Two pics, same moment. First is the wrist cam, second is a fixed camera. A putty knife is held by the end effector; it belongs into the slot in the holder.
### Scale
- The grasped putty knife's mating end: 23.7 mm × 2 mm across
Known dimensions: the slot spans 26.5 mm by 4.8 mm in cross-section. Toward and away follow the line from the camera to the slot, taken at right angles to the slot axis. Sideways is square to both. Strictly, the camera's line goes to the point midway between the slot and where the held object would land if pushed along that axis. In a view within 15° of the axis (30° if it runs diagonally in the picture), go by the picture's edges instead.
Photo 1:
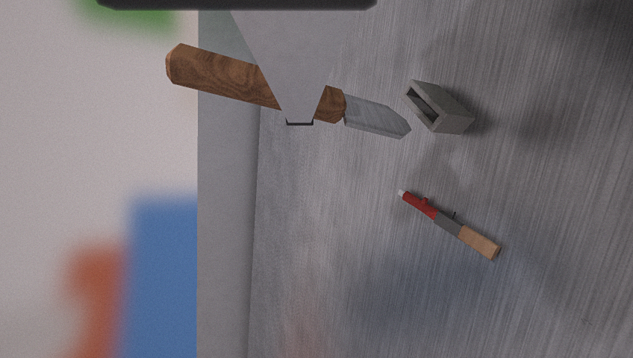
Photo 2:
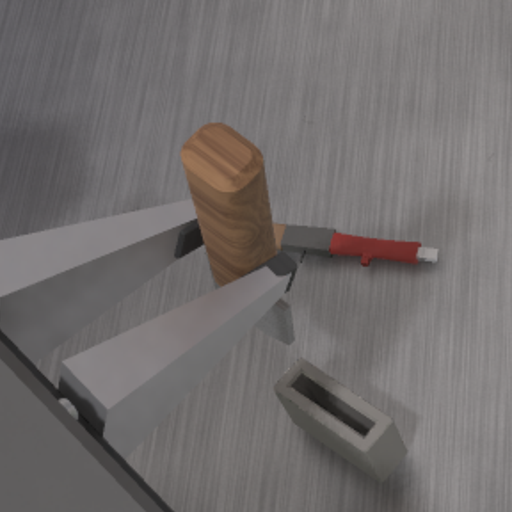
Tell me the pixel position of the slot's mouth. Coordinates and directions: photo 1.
(420, 104)
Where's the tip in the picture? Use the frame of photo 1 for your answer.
(408, 125)
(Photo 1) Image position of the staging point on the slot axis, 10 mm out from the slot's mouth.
(406, 102)
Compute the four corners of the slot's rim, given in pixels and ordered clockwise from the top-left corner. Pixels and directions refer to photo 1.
(410, 87), (438, 115), (431, 123), (405, 94)
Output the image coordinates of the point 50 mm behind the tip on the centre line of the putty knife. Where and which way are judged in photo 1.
(303, 97)
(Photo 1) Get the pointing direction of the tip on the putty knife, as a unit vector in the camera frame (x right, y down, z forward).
[0.95, 0.18, 0.25]
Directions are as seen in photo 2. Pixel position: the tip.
(257, 325)
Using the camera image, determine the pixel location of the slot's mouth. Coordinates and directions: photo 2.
(332, 403)
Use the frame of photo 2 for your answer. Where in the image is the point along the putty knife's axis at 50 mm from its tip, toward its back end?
(241, 250)
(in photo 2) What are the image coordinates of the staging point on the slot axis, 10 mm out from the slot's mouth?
(323, 387)
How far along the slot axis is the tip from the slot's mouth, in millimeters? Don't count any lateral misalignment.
22.2 mm
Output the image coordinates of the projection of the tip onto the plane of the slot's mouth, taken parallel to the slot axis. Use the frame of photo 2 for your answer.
(279, 363)
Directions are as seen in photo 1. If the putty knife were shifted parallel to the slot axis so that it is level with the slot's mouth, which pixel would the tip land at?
(441, 129)
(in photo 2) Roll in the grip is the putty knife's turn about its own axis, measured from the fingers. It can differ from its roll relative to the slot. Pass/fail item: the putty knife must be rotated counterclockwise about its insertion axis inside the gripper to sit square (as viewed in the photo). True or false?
False
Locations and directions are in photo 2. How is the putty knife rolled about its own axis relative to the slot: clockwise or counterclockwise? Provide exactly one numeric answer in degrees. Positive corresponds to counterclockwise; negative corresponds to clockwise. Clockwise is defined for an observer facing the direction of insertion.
1
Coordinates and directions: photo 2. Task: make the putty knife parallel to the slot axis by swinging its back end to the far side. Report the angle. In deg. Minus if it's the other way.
13
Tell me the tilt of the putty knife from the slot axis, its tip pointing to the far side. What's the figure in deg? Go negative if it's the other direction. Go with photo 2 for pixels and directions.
13
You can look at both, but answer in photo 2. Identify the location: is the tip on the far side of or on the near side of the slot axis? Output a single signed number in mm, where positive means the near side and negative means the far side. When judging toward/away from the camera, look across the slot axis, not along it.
-18.6
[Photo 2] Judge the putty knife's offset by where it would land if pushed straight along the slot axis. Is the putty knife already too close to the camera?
No
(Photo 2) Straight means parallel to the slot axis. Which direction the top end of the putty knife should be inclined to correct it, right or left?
It should be inclined to the left.
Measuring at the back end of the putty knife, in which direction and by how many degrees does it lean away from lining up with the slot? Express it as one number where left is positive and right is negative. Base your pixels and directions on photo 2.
-6°
